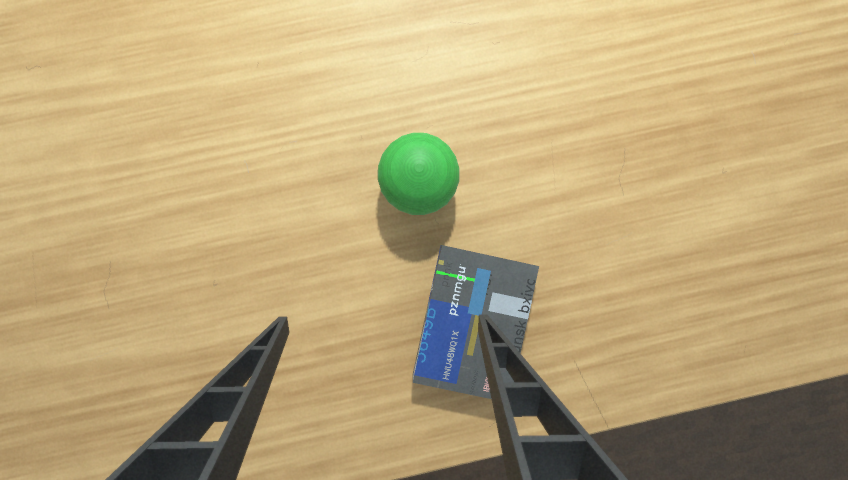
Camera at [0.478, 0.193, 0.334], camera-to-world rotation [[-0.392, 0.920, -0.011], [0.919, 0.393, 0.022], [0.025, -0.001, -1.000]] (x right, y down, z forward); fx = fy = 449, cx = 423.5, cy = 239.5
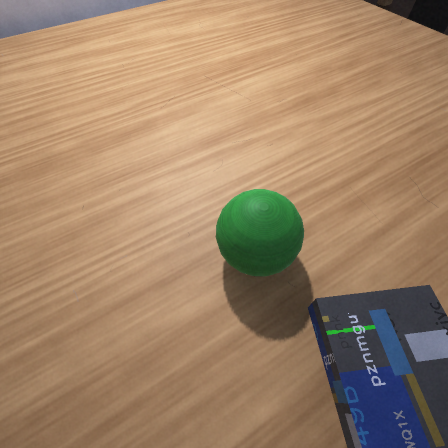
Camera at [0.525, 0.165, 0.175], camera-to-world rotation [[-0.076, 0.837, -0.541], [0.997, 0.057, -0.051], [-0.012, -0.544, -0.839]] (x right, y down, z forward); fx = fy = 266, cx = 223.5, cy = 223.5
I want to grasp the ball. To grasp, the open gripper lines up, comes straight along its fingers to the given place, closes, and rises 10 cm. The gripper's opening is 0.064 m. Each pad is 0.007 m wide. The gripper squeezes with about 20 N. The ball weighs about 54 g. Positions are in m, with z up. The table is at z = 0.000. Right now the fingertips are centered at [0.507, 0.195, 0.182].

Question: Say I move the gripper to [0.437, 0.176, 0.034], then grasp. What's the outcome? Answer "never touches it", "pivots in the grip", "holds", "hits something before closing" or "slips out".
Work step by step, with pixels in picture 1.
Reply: Open fingertips: [365, 175] and [461, 174]
Their height above the table: 0.034 m
Way in: clear.
The fingers overlap it by 0.022 m from their tips.
Width at the pads: 0.053 m
Once gripped, the pads press on it about 10° from head-on.
Weight: about 54 g
Center of mass: [418, 174]
The pads can hold that.
Answer: holds

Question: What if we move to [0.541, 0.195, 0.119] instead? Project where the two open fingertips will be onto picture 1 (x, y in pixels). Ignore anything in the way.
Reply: [297, 365] and [431, 363]

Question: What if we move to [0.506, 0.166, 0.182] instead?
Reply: [210, 285] and [401, 284]

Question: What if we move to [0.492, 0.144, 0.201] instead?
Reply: [131, 219] and [351, 218]

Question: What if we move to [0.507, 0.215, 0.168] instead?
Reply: [349, 338] and [522, 336]
